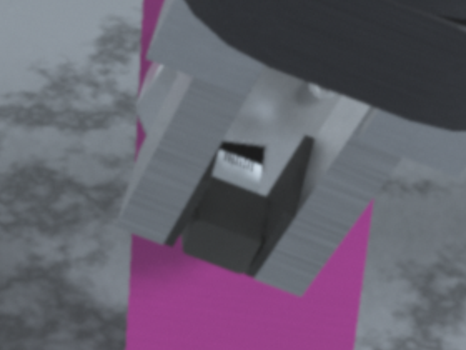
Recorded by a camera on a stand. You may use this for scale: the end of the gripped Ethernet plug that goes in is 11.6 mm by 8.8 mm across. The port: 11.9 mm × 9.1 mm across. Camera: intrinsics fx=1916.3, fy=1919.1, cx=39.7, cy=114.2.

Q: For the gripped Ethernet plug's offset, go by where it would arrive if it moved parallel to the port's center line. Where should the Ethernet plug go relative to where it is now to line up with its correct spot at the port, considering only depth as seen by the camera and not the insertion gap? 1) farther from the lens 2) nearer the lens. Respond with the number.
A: 1
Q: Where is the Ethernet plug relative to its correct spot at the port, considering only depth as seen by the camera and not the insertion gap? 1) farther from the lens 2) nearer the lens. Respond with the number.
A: 2
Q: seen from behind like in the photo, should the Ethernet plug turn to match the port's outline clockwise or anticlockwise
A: anticlockwise
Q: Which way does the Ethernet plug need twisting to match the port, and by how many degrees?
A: Counterclockwise, 17°
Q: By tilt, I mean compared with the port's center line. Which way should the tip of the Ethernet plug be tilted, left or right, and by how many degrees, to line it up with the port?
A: Right, 2 degrees
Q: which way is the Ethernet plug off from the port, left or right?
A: left
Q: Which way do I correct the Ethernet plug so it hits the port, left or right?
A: right
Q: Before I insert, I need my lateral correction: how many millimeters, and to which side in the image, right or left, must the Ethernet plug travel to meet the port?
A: 0.7 mm, right
